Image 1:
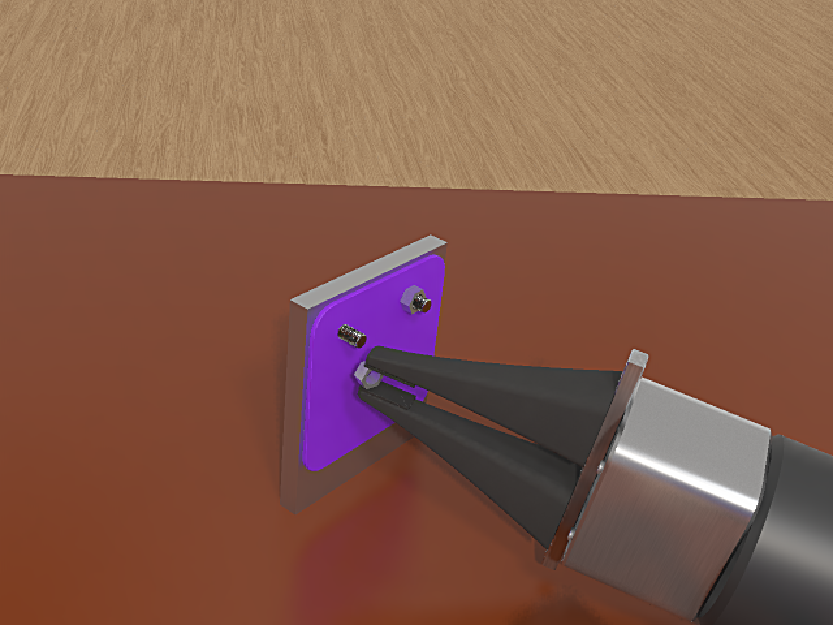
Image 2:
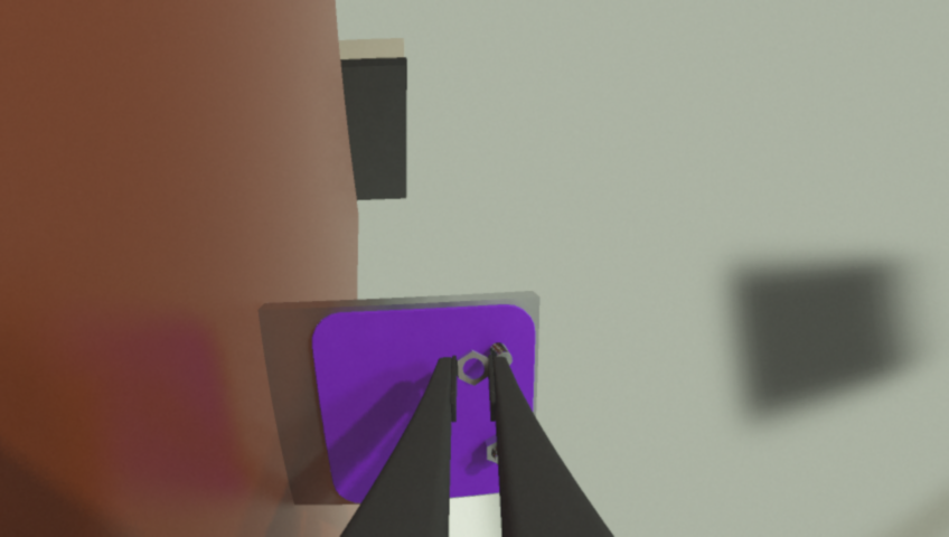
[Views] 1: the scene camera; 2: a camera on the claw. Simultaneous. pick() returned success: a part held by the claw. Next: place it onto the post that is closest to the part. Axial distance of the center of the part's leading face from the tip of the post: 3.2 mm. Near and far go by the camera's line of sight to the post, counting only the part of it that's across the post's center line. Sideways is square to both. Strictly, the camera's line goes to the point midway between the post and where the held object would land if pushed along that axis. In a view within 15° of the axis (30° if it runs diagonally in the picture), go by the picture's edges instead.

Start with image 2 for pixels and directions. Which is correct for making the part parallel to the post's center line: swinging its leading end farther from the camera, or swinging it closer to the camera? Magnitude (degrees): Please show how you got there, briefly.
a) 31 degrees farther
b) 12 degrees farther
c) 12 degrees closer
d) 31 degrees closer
If it were straight, the part would be seen about 24° from end-on
It's seen about 12° from end-on
Its back end leans 24 - 12 = 12° closer to the camera, so its leading end points farther from the camera
Answer: c
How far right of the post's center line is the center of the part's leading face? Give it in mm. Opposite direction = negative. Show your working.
Leading end at (471, 365), post at (503, 360)
Gap along the axis ≈ 3.2 mm
Pushed straight on, it lands at (469, 362)
Its miss has a component of 31.3 px left
Scale that way ≈ 3.03 px/mm
Offset = 31.3 / 3.03 = 10.3 mm
Answer: -10.3
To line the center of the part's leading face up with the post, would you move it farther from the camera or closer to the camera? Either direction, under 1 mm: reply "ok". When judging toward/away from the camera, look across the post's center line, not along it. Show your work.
Image 2: leading end at (471, 365), post at (503, 360)
Image 1: leading end at (365, 370), post at (361, 341)
Let g be the gap along the axis, d the offset away from image 2's camera, and s the offset to the right in image 2
s ≈ -10.3 mm
In image 2 it looks -3.7 mm out along the axis: 0.43 g + 0.9 d + 0.07 s = -3.7
In image 1 it looks 6.5 mm out along the axis: 0.85 g + 0.24 d - 0.47 s = 6.5
Solving: g = 3.3 mm, d = -4.9 mm
Answer: farther
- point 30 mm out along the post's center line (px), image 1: (423, 374)
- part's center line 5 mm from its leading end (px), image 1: (373, 377)
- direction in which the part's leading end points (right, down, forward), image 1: [-0.60, -0.46, 0.65]
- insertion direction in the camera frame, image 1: [-0.77, -0.39, 0.51]
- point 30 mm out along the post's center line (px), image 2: (527, 400)
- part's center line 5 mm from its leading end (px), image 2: (473, 368)
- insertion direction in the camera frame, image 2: [-0.16, -0.19, 0.97]
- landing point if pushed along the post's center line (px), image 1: (359, 366)
